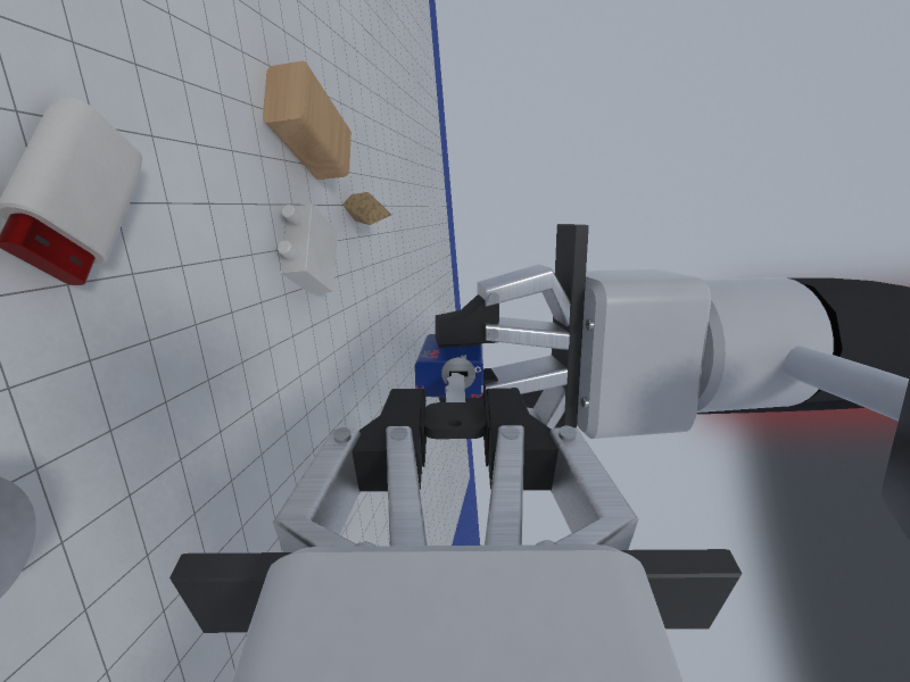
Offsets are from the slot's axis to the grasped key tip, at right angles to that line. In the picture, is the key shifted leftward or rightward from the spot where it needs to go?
It's shifted leftward.
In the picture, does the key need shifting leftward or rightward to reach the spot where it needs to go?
It needs shifting rightward.
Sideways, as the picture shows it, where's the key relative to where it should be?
Too far left
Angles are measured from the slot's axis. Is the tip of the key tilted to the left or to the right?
The tip is tilted to the left.
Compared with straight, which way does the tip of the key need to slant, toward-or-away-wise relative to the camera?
Away from the camera
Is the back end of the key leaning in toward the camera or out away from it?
away
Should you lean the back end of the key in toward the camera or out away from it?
toward
